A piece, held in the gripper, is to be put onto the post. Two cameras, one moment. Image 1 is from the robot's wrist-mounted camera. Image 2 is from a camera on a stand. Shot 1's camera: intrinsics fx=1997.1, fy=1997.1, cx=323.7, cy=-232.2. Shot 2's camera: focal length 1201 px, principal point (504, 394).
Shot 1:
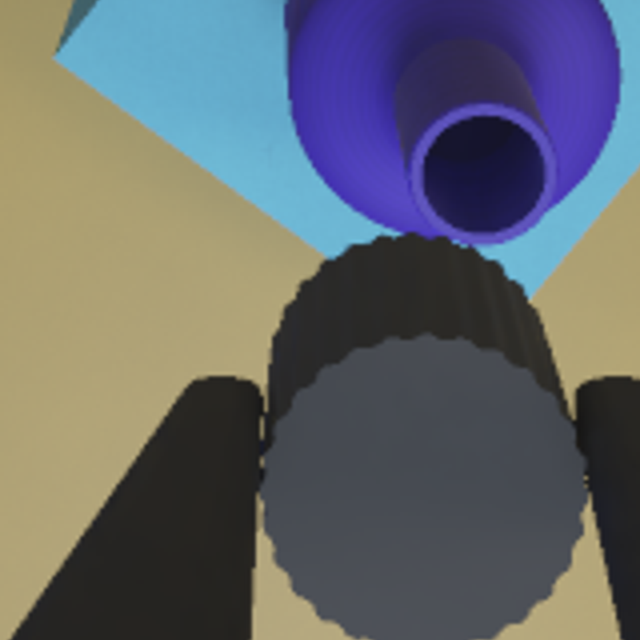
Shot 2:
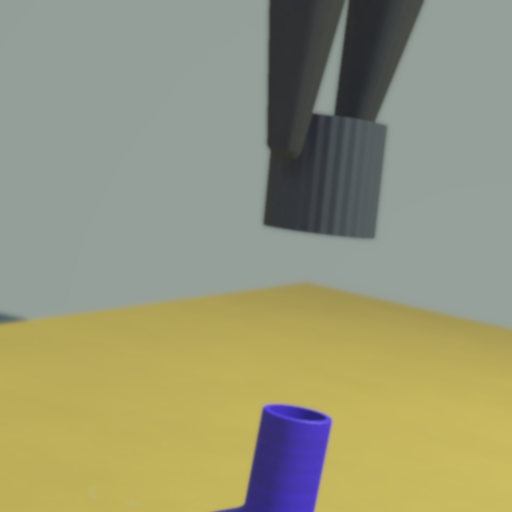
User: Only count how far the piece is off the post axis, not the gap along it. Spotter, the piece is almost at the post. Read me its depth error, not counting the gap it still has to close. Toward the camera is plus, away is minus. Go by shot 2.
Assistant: +8.1 mm

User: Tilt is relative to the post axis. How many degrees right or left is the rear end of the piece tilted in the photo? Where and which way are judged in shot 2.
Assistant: 4.9° left.

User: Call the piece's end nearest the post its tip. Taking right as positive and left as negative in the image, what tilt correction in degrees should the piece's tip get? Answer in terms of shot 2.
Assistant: -4.9°

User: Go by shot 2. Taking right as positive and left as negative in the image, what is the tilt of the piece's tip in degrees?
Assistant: 4.9°

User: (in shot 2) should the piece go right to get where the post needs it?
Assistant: yes

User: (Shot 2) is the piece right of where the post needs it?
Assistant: no

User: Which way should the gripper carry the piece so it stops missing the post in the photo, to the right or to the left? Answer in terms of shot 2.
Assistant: It should carry it to the right.
